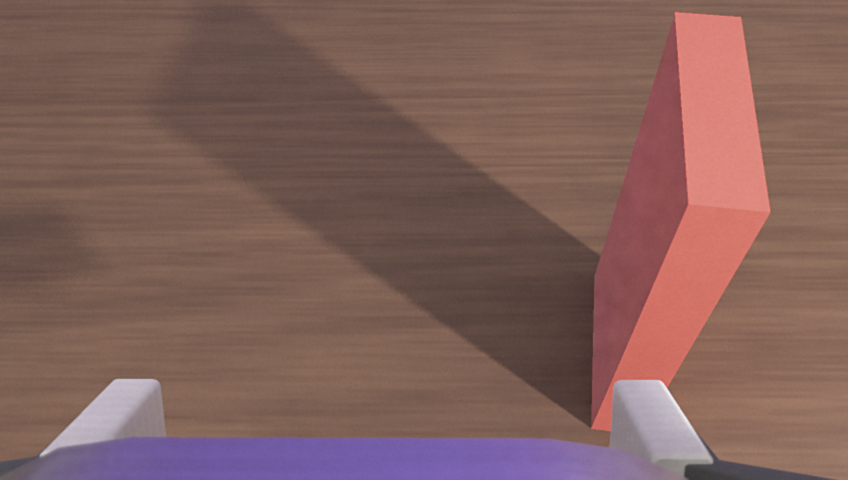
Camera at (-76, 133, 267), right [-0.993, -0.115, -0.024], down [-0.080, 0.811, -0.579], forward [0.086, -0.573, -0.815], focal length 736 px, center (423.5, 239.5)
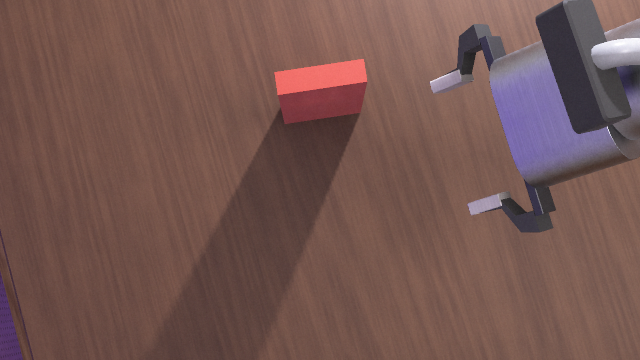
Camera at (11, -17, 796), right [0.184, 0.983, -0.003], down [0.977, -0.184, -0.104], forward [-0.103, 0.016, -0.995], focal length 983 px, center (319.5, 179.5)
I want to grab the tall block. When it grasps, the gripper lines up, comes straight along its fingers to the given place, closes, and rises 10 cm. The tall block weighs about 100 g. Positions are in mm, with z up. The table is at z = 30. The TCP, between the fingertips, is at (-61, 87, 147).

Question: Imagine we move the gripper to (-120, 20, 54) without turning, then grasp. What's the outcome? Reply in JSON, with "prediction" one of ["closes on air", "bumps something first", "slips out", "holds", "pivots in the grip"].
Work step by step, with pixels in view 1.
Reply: Open fingertips: (499, 349) and (739, 349)
Their height above the table: 24 mm
Way in: clear.
The fingers overlap it by 30 mm from their tips.
Width at the pads: 18 mm
Once gripped, the pads press on it head-on.
Weight: about 100 g
Center of mass: (654, 254)
The pads can hold that.
Answer: {"prediction": "holds"}

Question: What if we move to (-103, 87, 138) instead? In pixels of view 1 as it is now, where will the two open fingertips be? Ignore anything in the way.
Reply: (410, 465) and (846, 468)
